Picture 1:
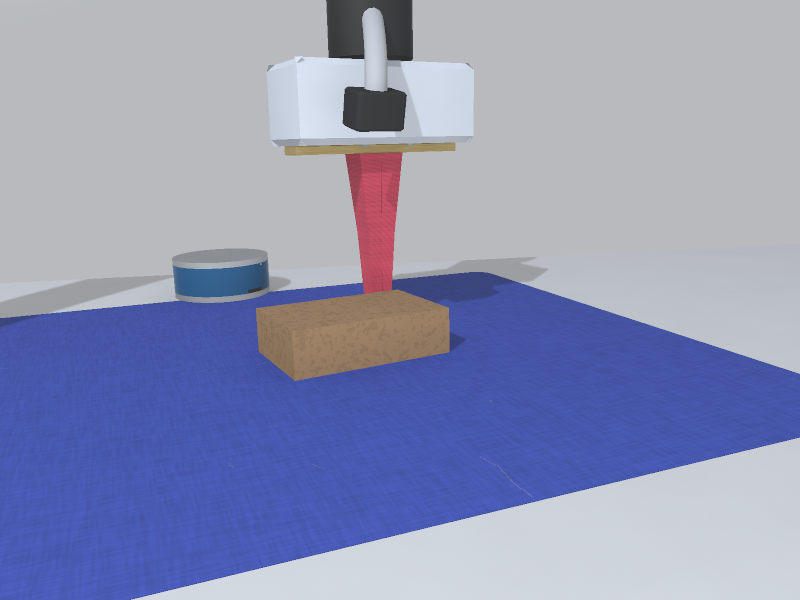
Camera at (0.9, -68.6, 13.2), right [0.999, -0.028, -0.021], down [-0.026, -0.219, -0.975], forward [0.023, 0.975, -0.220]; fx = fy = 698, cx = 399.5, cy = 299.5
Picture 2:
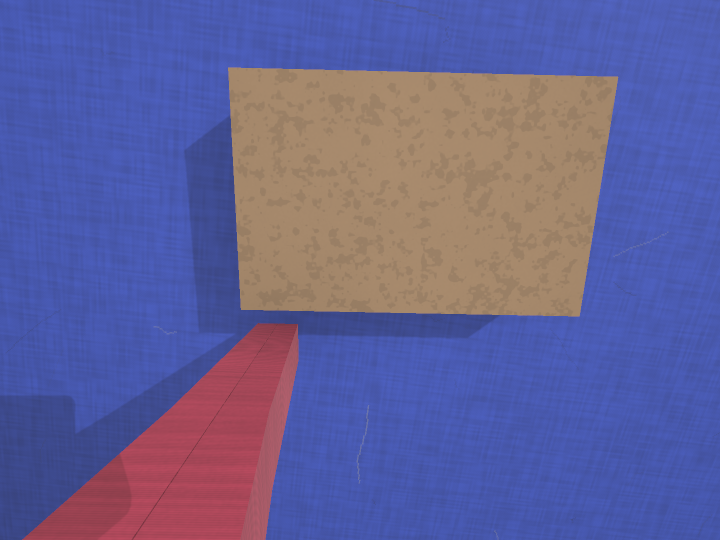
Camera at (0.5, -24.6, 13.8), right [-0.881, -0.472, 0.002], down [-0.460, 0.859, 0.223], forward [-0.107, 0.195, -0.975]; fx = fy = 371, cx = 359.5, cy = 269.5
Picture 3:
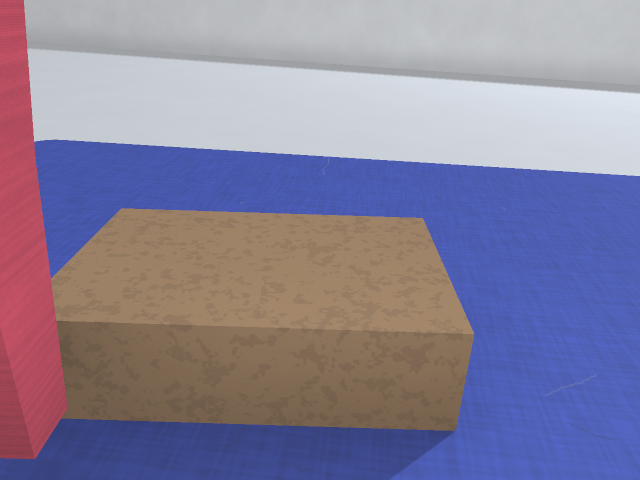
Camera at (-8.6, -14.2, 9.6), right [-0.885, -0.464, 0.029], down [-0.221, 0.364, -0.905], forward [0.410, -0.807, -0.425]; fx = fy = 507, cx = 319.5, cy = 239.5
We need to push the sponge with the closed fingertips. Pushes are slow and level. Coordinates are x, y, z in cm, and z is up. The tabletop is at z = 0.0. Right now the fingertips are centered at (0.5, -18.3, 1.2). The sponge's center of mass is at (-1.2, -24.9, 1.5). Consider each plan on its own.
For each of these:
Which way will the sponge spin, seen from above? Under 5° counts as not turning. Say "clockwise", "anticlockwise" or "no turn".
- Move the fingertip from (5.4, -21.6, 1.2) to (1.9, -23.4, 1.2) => no turn
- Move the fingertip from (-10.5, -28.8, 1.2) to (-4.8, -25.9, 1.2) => no turn
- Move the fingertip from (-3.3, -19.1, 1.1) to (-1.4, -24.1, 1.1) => no turn
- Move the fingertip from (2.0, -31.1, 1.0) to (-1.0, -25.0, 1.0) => no turn
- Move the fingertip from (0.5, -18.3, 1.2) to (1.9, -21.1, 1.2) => clockwise
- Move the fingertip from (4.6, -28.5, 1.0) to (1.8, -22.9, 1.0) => anticlockwise
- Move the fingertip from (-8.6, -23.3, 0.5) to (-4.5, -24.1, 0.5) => anticlockwise
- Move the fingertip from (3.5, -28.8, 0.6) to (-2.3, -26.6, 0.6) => clockwise
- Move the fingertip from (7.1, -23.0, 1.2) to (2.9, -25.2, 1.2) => clockwise
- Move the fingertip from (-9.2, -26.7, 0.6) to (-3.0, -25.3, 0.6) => no turn
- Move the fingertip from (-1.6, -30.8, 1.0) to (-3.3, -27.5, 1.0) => clockwise
